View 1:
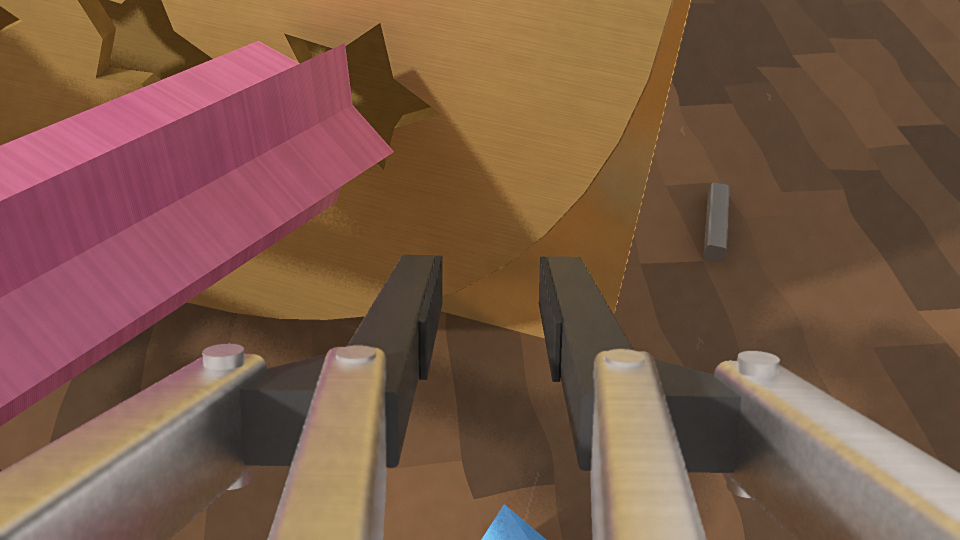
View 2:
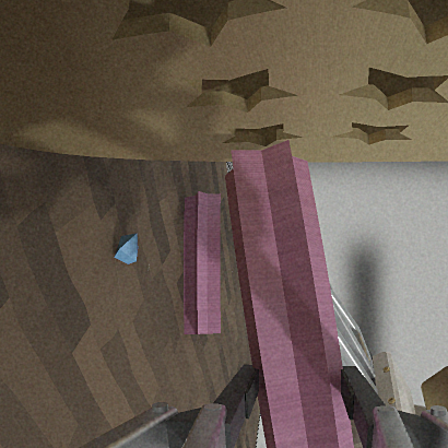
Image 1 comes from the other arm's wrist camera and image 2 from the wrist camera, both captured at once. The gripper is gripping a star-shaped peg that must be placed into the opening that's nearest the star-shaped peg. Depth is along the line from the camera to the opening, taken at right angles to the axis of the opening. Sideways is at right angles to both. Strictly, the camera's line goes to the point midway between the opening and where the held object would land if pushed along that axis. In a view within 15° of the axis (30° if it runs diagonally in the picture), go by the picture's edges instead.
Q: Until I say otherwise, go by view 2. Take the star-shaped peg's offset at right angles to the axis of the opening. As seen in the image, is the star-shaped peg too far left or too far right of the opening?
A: Too far right
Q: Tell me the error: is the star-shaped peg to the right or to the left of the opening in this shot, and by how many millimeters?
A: To the right, 1.5 millimeters
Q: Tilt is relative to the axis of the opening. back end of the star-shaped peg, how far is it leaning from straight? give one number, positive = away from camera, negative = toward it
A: -15°
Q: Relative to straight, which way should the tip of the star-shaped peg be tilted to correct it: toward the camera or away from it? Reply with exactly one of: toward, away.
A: toward
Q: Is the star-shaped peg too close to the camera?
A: Yes.
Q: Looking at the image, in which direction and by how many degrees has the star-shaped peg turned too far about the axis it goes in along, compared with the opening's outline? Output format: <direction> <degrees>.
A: clockwise 2
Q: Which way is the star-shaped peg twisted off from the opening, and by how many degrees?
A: Clockwise, 2°
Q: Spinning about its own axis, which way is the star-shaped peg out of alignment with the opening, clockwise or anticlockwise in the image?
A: It's out clockwise.
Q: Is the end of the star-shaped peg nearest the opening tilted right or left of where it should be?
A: left
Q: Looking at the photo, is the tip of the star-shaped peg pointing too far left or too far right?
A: It's pointing too far left.
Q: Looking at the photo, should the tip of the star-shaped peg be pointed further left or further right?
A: It should be pointed further right.
